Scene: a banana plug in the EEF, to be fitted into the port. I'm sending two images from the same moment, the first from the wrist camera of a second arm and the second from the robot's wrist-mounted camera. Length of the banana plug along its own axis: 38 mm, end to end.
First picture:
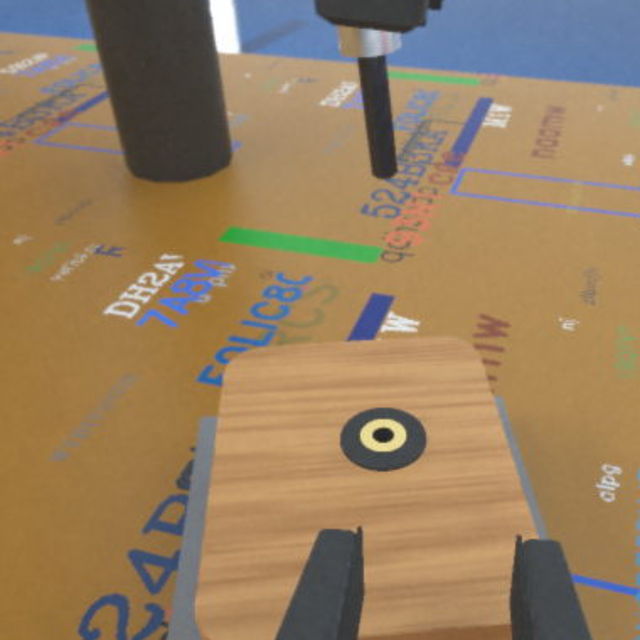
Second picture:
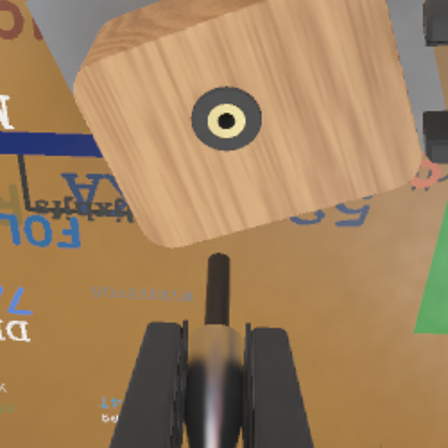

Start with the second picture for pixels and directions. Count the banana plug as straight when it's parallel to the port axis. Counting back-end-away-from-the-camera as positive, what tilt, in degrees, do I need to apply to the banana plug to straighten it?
-6 degrees
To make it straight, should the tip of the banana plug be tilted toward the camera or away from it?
The tip should be tilted 6° away from the camera.
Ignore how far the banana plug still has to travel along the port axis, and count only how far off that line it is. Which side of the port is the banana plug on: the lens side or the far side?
the lens side
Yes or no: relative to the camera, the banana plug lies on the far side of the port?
No
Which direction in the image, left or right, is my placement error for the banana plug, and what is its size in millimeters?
Left, 0.7 mm
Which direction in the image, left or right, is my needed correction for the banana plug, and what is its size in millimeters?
Right, 0.7 mm
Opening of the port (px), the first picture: [383, 435]
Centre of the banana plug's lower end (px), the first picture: [385, 175]
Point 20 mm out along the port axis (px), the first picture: [382, 356]
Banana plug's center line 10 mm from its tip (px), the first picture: [377, 108]
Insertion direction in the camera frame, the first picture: [0.00, 0.77, 0.64]
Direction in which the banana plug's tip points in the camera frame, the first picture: [0.10, 0.78, 0.62]
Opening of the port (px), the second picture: [226, 121]
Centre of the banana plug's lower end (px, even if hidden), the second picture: [219, 258]
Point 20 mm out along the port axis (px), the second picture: [225, 162]
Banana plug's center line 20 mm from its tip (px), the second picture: [215, 352]
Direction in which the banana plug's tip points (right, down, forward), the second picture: [0.07, -0.62, 0.78]
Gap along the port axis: 54.6 mm
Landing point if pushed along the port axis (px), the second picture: [223, 118]
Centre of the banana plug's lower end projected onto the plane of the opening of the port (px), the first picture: [387, 433]
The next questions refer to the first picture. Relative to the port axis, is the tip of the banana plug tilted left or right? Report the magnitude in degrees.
6 degrees right
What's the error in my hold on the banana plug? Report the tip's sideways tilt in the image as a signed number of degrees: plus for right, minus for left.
6°
